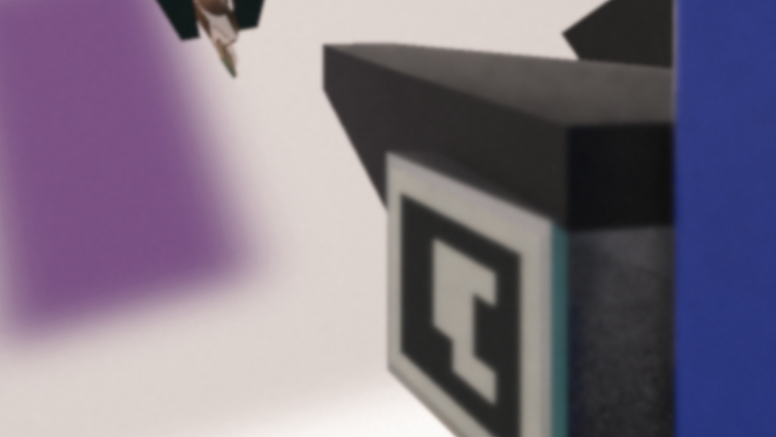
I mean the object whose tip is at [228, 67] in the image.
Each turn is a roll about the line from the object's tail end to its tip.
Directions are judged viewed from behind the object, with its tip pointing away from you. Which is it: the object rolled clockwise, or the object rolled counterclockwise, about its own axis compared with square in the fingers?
clockwise
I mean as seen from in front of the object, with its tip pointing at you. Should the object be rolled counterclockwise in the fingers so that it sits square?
no
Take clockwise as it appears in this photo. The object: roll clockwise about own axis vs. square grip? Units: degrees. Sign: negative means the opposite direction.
-21
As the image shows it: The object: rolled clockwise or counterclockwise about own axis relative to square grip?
counterclockwise
